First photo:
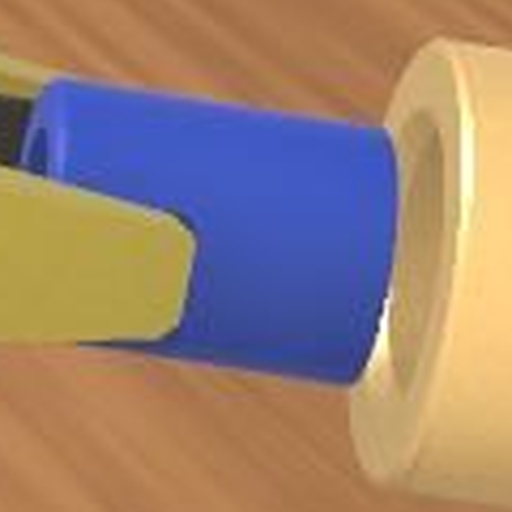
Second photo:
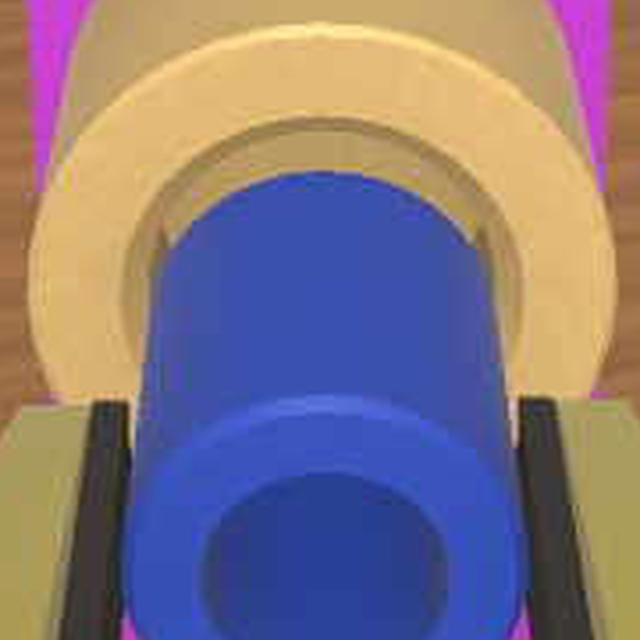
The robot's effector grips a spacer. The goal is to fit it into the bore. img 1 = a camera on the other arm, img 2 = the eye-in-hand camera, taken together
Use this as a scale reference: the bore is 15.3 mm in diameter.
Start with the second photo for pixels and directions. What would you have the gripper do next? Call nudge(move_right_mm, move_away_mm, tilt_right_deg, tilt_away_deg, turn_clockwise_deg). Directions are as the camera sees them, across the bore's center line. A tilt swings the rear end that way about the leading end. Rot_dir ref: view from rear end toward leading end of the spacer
nudge(0.0, -0.2, 0, 0, 0)
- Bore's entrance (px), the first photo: (402, 260)
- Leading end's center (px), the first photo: (364, 257)
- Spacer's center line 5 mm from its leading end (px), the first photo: (278, 243)
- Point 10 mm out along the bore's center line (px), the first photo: (230, 233)
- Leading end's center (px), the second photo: (322, 328)
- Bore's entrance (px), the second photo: (322, 301)
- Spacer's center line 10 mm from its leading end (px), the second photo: (323, 448)
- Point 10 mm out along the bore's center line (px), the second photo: (323, 417)
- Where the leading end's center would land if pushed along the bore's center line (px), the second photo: (322, 304)
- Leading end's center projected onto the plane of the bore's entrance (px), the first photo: (402, 263)
